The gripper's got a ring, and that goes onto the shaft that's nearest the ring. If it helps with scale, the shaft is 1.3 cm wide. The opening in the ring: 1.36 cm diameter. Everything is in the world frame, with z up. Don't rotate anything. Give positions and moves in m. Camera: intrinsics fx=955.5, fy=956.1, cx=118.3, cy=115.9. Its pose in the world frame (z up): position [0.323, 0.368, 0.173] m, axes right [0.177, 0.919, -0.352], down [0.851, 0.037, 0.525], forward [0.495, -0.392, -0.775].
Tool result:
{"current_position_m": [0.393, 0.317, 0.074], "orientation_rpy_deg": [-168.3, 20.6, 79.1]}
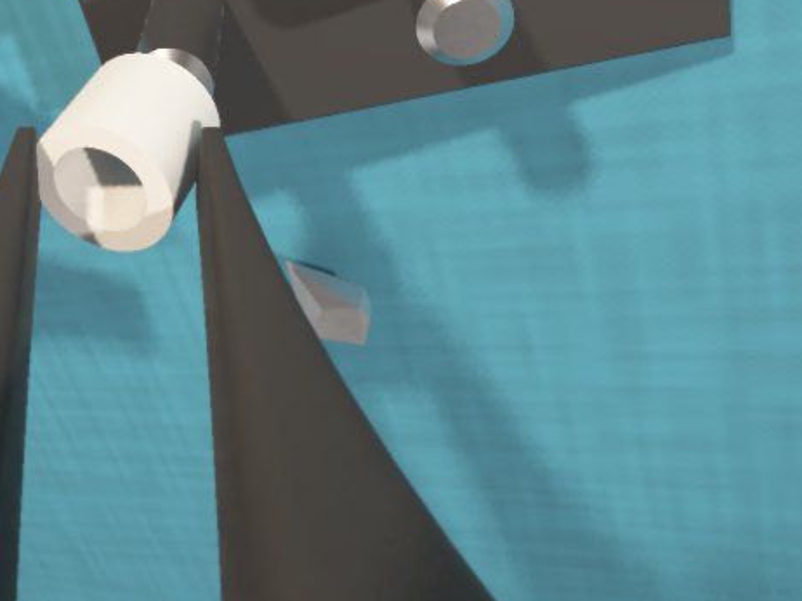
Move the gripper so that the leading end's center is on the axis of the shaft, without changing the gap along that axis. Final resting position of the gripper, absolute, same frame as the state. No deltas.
[0.392, 0.319, 0.074]
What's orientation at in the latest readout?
[-168.3, 20.6, 79.1]
